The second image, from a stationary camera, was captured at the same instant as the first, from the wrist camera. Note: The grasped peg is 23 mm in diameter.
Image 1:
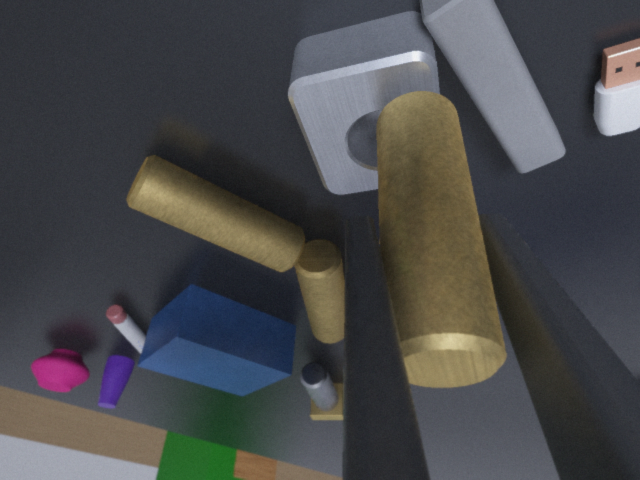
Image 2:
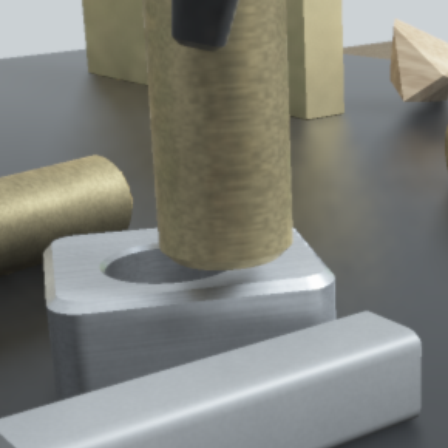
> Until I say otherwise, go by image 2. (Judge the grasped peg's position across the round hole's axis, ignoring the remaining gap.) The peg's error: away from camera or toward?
Toward the camera.

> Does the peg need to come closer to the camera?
No.

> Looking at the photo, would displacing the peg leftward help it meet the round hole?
Yes

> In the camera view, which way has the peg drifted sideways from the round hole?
To the right

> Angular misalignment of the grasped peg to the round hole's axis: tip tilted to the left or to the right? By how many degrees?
0 deg
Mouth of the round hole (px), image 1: [384, 142]
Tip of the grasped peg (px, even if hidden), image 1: [416, 121]
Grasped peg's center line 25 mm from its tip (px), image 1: [423, 183]
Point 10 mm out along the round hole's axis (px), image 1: [385, 164]
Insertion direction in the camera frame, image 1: [0.05, -0.80, 0.60]
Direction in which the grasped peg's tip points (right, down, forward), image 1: [0.06, -0.79, 0.61]
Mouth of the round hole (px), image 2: [169, 261]
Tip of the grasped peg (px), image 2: [226, 253]
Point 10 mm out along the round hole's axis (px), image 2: [165, 208]
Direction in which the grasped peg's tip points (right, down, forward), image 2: [0.02, 0.95, 0.31]
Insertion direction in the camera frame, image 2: [0.02, 0.95, 0.31]
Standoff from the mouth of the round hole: 3.8 mm
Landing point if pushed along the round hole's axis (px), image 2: [228, 274]
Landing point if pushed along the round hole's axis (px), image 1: [415, 113]

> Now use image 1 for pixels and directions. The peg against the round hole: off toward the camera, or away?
toward the camera

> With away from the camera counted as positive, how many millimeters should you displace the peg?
9.7 mm
